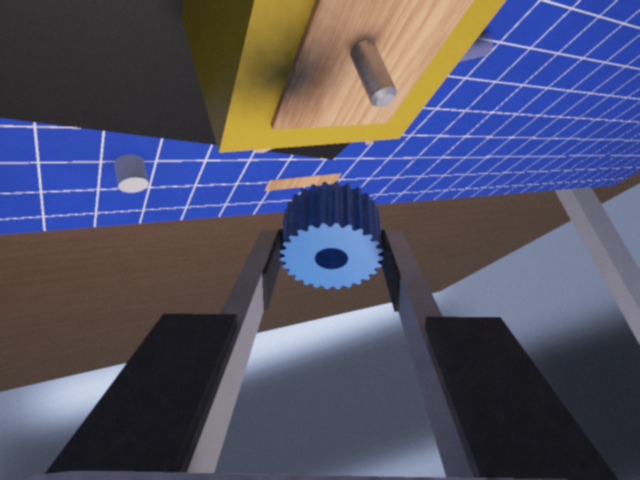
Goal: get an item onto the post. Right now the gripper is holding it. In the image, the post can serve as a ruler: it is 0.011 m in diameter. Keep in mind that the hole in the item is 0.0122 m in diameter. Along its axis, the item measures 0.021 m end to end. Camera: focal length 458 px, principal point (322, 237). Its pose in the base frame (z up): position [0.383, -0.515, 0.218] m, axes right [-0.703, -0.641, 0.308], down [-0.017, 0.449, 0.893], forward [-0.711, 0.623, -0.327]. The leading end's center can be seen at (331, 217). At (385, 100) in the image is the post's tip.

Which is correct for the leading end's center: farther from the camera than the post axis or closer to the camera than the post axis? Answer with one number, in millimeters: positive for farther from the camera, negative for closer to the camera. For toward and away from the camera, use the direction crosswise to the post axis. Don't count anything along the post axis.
+9.2

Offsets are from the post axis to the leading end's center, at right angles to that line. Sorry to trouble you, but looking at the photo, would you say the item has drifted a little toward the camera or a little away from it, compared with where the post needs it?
away

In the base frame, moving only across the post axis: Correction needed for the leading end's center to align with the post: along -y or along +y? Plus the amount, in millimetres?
35.0 mm -y

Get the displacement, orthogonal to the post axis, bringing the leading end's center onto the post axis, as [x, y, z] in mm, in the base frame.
[-11.8, -35.0, 0.0]

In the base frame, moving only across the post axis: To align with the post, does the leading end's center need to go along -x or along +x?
-x

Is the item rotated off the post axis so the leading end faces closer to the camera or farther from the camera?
Farther

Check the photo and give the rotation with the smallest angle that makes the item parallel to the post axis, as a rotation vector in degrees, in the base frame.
[-4, -28, 0]

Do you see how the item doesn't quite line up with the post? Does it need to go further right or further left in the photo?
It needs to go further right.

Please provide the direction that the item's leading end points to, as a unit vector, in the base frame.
[-0.48, 0.07, -0.88]

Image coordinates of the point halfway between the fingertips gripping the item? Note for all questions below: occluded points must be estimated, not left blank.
(331, 244)

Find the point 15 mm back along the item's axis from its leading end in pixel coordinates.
(331, 246)

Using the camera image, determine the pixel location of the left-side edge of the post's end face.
(376, 104)

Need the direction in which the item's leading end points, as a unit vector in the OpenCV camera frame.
[0.02, -0.74, 0.67]

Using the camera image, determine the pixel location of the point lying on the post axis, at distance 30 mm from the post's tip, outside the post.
(414, 166)

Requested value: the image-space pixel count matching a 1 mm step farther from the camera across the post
1.4

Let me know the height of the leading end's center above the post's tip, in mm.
32.7

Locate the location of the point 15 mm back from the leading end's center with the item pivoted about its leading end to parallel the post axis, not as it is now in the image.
(344, 252)

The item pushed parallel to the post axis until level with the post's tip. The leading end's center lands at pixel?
(306, 148)

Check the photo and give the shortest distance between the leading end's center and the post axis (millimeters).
36.9
